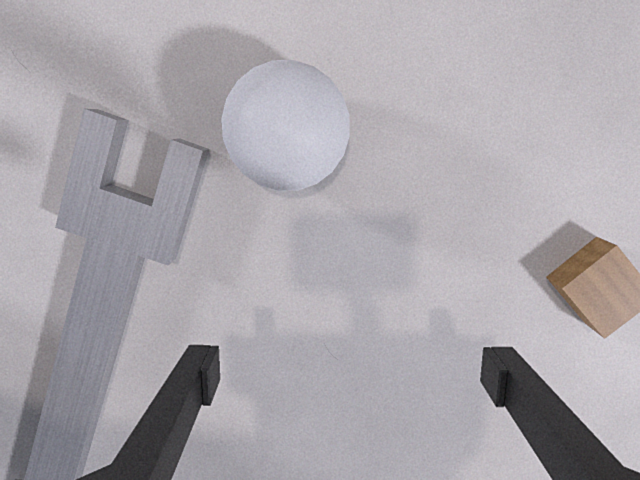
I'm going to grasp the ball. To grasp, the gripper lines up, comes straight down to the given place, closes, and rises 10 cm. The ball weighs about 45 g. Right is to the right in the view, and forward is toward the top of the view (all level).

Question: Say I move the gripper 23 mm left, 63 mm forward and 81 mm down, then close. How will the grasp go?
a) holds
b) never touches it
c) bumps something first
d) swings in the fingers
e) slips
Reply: a

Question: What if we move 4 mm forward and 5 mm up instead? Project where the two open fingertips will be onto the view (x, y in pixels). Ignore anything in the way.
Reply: (216, 356) and (487, 358)

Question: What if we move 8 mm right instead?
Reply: (246, 362) and (506, 363)
